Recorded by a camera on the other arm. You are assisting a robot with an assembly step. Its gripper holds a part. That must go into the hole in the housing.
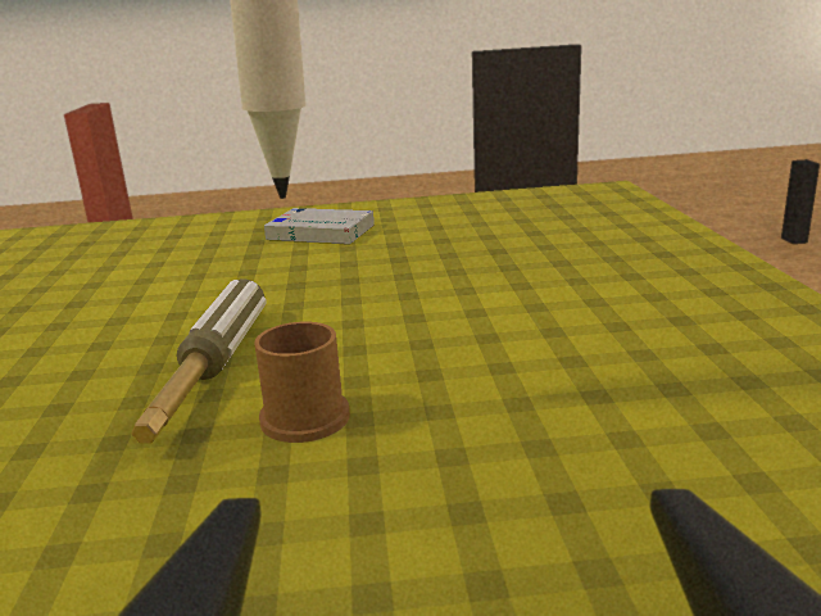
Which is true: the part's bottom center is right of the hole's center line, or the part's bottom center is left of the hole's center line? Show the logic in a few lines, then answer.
Bottom at (282, 197), hole at (295, 337)
Gap along the axis ≈ 44.8 mm
Pushed straight in, it lands at (298, 331)
Its miss has a component of 4.2 px right
Scale that way ≈ 3.11 px/mm
Offset = 4.2 / 3.11 = 1.4 mm
Final answer: Right
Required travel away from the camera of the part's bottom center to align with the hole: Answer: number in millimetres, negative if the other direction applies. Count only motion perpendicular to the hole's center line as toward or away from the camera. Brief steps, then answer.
Bottom at (282, 197), hole at (295, 337)
Gap along the axis ≈ 44.8 mm
Pushed straight in, it lands at (298, 331)
Its miss has a component of 5.5 px away from the camera
Scale that way ≈ 1.24 px/mm
Offset = 5.5 / 1.24 = 4.4 mm
Final answer: -4.4
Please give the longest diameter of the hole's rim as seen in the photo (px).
72
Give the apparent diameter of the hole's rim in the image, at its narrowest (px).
29
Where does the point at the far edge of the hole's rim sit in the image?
(293, 323)
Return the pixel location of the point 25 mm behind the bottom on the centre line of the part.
(274, 114)
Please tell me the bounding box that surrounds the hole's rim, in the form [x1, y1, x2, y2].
[259, 323, 331, 353]
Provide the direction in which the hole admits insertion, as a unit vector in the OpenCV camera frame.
[0.06, 0.92, 0.38]
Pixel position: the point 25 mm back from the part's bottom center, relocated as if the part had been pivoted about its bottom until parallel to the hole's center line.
(272, 114)
